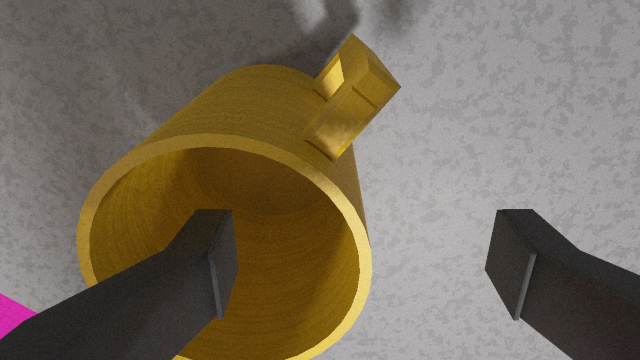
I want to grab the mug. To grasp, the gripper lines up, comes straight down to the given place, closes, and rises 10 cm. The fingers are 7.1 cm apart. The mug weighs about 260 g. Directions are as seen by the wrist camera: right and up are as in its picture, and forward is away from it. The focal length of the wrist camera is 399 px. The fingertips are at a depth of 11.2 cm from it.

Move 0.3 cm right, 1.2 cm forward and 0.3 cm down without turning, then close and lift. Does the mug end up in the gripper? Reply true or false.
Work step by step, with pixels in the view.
Open fingertips: (252, 243) and (482, 243)
Their height above the table: 9.1 cm
Way in: clear.
The fingers overlap it by 1.1 cm from their tips.
Width at the pads: 0.5 cm
Once gripped, the pads press on it about 10° from head-on.
Weight: about 260 g
Center of mass: (265, 173), 3.6 cm horizontally from the middle of where it's gripped
The pads can hold that.
Answer: true
